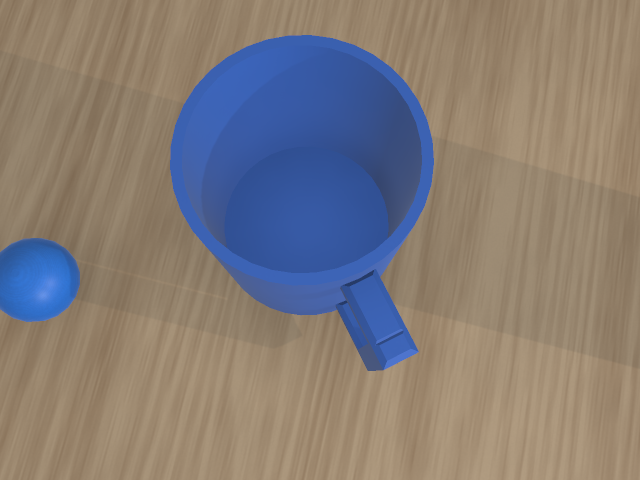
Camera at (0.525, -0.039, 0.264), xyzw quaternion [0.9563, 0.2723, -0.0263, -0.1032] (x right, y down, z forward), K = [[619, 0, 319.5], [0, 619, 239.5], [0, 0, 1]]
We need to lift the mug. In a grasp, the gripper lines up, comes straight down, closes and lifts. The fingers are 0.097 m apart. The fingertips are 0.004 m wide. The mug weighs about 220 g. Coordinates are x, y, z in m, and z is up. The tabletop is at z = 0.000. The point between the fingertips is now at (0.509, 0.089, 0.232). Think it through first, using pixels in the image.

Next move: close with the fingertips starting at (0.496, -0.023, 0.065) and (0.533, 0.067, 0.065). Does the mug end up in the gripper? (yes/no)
Open fingertips: (266, 280) and (499, 118)
Their height above the table: 0.065 m
Way in: a finger hits the mug at (259, 275).
Answer: no
